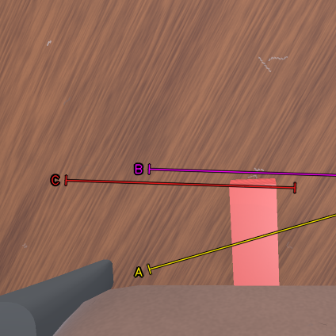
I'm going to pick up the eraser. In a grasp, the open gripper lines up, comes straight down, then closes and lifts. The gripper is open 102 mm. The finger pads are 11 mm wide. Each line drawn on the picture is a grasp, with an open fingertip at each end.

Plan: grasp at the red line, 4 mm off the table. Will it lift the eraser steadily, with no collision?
No.
